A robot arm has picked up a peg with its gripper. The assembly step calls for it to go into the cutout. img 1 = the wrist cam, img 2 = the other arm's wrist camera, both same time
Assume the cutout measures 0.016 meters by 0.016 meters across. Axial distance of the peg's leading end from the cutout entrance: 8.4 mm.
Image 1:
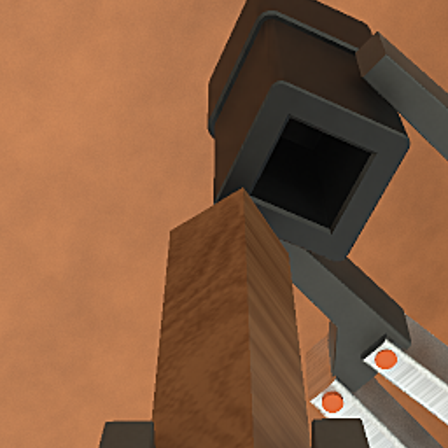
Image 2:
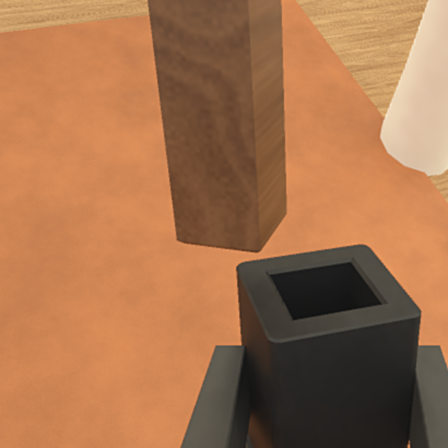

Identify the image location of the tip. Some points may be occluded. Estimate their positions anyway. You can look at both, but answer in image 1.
(229, 240)

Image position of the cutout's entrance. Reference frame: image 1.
(310, 176)

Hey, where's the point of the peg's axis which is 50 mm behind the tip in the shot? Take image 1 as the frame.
(231, 397)

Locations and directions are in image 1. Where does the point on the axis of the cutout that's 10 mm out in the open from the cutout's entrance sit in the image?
(314, 198)

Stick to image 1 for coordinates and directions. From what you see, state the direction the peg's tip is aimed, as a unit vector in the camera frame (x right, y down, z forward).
[0.03, -0.50, 0.86]

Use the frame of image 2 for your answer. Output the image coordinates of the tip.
(234, 231)

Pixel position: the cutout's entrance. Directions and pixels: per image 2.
(324, 286)

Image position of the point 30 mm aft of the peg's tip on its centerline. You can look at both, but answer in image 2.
(221, 57)

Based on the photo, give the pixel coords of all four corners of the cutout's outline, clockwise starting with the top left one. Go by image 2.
(269, 271), (350, 258), (383, 302), (293, 318)

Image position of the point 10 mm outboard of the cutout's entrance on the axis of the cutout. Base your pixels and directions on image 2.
(324, 236)

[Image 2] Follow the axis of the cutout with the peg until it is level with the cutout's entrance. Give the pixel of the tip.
(237, 272)

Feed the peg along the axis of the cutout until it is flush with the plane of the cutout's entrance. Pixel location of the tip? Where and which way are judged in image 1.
(229, 220)

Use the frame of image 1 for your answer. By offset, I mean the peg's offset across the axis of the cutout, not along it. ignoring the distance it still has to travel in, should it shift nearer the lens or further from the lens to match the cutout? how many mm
nearer the lens, 7 mm

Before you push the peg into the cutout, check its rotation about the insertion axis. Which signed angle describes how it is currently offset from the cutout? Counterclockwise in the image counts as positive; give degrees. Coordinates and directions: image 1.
-33°

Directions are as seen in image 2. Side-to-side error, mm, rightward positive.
-16 mm

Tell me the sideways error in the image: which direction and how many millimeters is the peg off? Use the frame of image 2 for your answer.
Left, 16 mm
